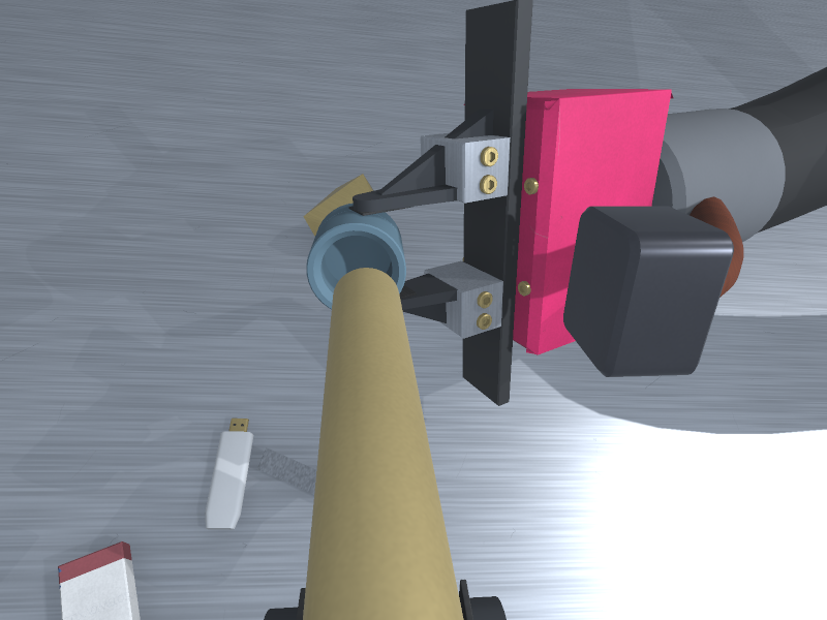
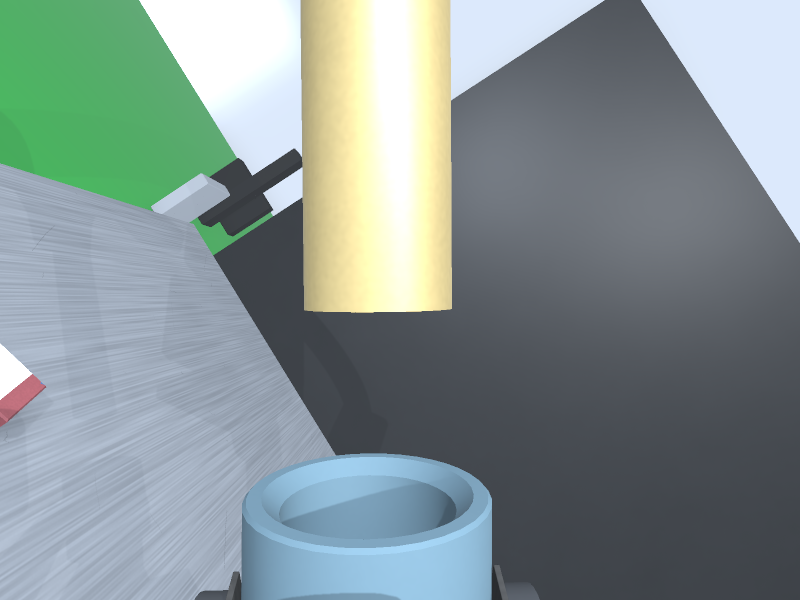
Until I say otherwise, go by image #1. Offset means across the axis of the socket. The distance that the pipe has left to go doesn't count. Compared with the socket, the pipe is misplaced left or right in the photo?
Right
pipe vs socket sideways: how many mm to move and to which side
3.0 mm, left
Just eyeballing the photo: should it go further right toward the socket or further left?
It should go further left.
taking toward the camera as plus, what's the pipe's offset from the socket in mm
+1.4 mm
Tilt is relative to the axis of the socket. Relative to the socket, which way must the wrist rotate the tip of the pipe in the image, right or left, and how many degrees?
Right, 2.2 degrees
